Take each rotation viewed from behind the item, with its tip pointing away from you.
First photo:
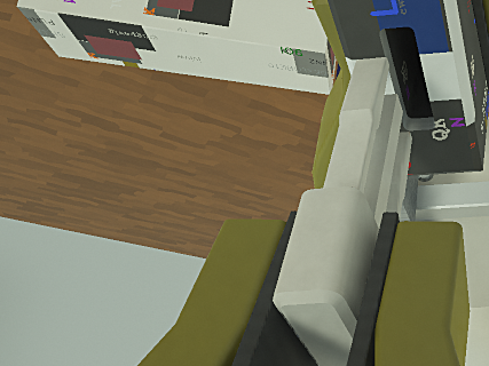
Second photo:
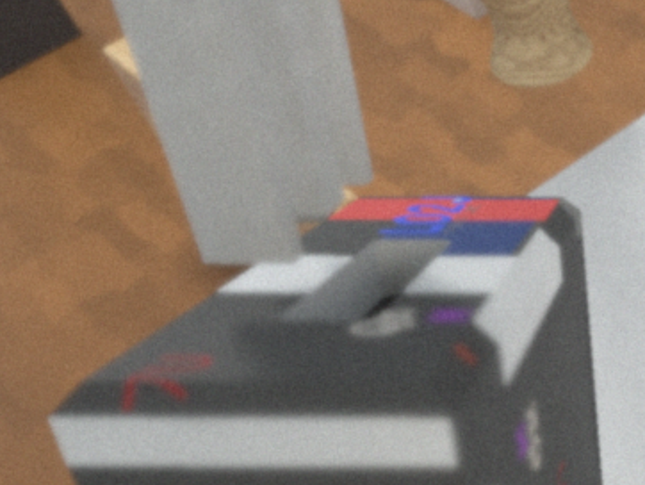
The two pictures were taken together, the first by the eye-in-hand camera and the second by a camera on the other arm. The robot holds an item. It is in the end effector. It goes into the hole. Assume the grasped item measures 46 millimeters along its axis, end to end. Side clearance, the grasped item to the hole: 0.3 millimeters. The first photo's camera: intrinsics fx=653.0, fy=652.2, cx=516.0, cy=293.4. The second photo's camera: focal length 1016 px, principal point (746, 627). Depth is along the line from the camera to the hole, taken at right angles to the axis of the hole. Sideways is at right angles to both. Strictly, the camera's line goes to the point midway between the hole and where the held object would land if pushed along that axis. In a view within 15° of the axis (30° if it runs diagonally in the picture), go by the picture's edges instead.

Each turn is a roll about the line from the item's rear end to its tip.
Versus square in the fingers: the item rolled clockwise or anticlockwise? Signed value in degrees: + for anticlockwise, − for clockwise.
6
